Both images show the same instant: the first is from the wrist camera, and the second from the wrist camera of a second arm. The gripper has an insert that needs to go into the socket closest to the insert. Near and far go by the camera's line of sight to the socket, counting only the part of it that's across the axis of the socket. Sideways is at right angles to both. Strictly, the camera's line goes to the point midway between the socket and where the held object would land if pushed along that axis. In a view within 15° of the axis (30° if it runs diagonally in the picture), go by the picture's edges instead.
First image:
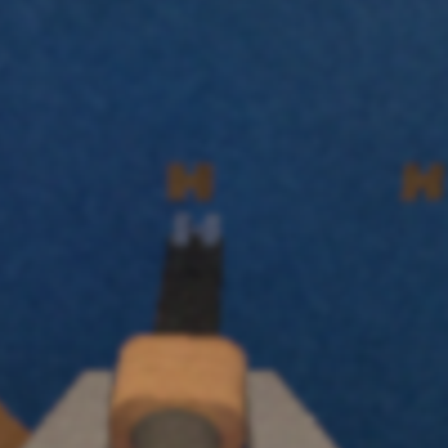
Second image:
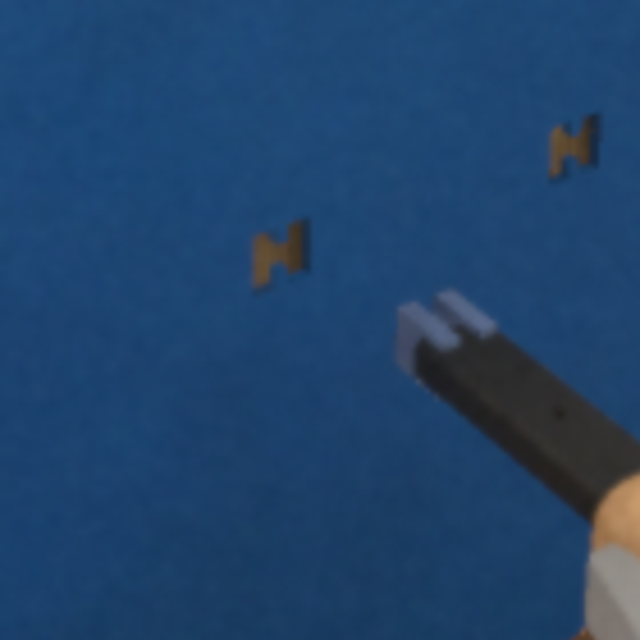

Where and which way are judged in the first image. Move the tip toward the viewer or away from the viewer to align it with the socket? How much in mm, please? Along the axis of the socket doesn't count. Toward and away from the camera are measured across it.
Away, 3 mm

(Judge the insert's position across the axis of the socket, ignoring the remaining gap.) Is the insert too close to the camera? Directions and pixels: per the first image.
Yes.

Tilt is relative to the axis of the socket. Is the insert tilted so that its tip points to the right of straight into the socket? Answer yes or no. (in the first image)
yes

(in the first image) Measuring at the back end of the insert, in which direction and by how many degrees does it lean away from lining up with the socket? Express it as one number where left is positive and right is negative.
+4°
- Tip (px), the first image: (197, 232)
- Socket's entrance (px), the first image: (190, 183)
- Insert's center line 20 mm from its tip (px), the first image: (190, 302)
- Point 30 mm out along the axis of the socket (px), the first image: (192, 272)
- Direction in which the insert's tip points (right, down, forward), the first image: [0.06, -0.44, 0.90]
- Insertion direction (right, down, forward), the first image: [0.00, -0.43, 0.90]
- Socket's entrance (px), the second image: (282, 256)
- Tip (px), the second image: (422, 325)
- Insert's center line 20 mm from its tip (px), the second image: (542, 423)
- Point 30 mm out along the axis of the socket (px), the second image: (458, 384)
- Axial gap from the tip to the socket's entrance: 23 mm
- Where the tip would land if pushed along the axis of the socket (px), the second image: (289, 230)
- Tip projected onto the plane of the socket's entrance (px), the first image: (195, 168)
